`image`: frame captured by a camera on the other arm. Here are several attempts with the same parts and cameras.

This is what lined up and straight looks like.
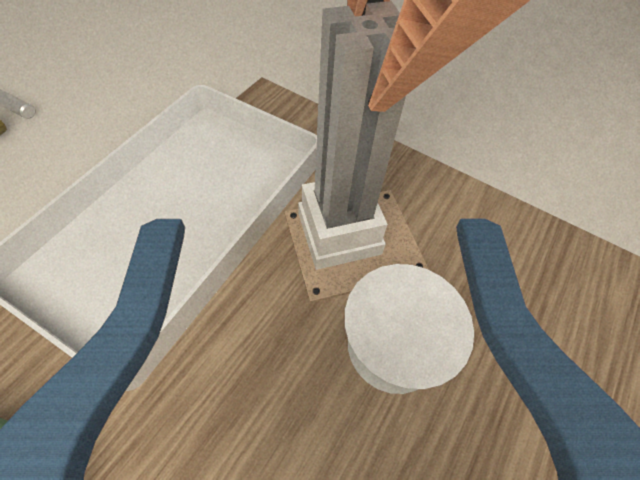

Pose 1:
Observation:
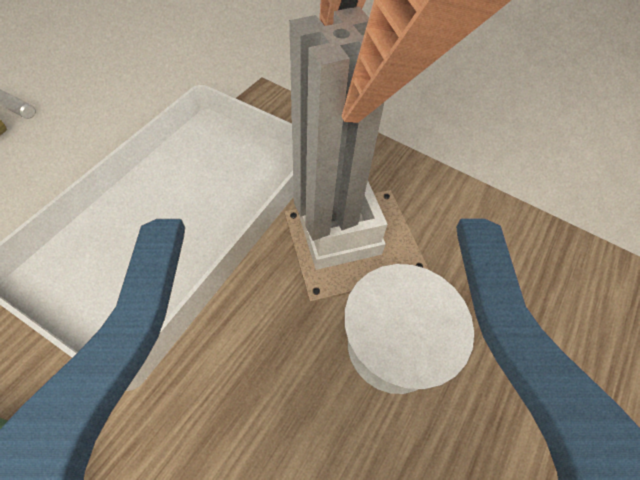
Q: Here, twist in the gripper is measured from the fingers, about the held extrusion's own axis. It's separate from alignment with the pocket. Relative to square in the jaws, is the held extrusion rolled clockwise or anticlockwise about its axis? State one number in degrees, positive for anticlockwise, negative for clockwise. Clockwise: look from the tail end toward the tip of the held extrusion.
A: 8

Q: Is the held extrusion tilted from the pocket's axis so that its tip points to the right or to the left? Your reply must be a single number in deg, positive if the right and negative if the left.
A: 0

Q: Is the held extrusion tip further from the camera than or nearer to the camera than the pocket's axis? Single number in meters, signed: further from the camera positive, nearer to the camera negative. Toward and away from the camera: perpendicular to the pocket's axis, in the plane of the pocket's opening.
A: -0.011
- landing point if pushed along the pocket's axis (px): (325,216)
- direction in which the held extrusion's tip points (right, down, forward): [-0.04, 0.54, 0.84]

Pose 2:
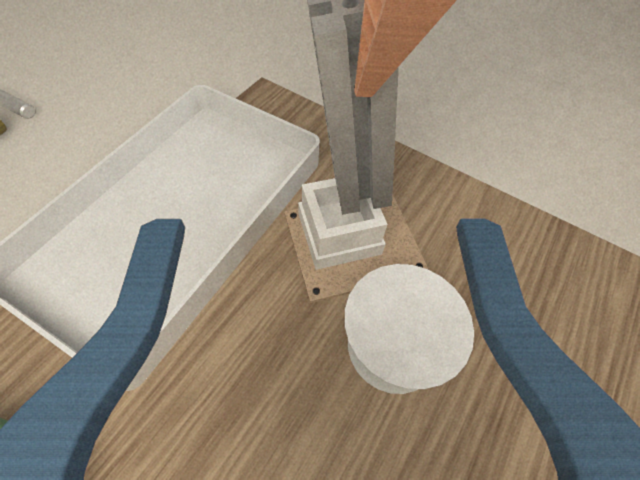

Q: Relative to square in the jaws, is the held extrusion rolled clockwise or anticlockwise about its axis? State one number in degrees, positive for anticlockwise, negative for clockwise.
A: 0

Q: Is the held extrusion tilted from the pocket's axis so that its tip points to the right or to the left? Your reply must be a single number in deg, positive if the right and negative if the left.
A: 9

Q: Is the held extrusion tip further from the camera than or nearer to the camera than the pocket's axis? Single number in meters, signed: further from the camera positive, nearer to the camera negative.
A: 0.003
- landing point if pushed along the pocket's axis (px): (359,202)
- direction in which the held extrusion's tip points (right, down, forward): [0.13, 0.50, 0.86]

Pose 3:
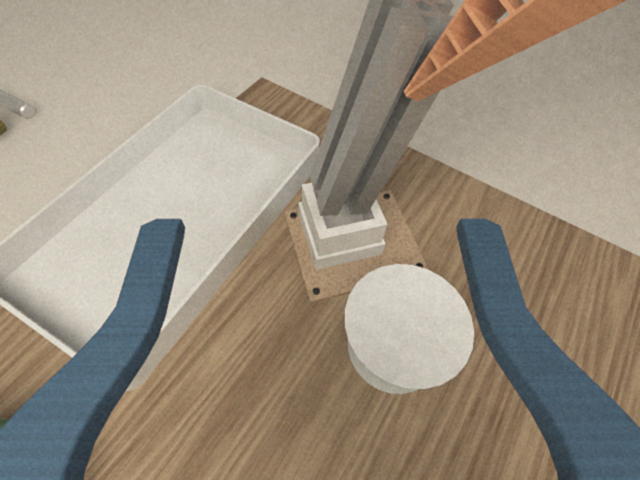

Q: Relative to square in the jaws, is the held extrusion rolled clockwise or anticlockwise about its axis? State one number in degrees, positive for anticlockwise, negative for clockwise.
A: 0

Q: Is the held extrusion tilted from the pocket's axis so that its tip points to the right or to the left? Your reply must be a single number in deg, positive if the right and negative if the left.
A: -11

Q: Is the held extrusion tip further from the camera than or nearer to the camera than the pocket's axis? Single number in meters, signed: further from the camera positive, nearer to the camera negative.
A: -0.002
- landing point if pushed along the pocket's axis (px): (336,206)
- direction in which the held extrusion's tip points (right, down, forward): [-0.24, 0.53, 0.81]

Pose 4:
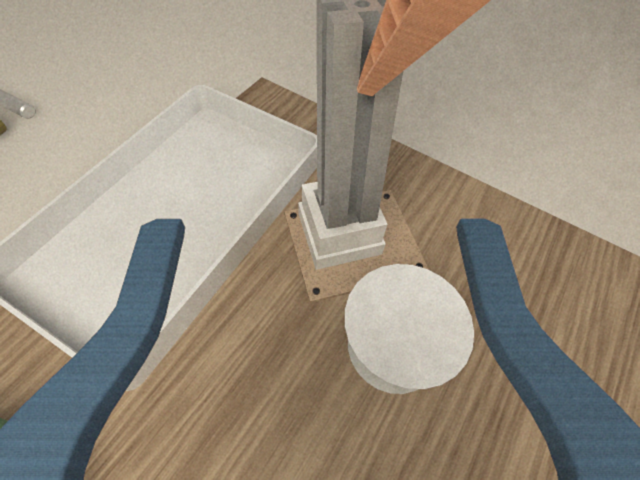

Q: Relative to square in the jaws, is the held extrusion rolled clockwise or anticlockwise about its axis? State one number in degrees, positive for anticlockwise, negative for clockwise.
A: 7

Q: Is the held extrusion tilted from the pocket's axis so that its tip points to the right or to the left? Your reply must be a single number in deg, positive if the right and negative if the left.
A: 3

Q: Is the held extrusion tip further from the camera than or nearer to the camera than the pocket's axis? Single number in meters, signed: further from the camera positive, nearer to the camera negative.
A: -0.006
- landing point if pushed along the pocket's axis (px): (345,212)
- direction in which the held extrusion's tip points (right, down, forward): [0.00, 0.63, 0.78]

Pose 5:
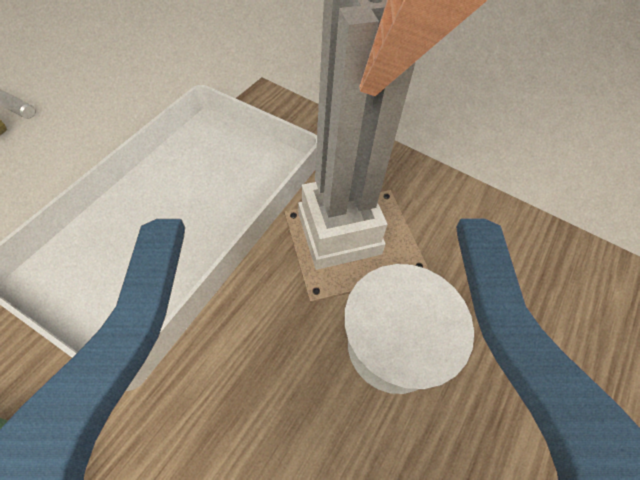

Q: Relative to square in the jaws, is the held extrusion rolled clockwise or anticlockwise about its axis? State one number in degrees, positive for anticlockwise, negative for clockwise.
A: 18

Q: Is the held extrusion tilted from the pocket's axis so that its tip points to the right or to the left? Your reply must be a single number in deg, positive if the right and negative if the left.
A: 0

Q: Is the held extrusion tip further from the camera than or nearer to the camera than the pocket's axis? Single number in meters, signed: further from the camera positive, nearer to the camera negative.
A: 0.000
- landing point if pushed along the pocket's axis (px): (343,203)
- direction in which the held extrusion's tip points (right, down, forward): [-0.05, 0.54, 0.84]

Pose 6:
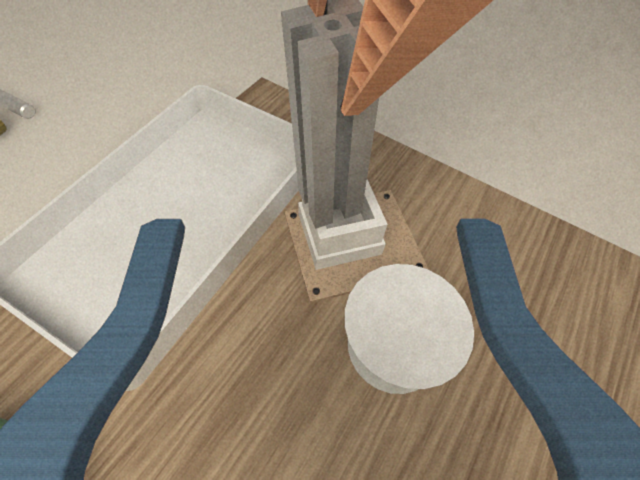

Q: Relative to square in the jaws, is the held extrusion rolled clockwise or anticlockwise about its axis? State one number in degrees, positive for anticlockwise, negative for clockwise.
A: 0

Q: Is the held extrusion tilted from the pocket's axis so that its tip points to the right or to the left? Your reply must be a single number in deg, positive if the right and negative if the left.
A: 2

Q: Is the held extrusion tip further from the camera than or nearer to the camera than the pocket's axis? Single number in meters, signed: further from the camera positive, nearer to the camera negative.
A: -0.004
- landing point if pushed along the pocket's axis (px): (328,207)
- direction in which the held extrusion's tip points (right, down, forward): [0.01, 0.49, 0.87]
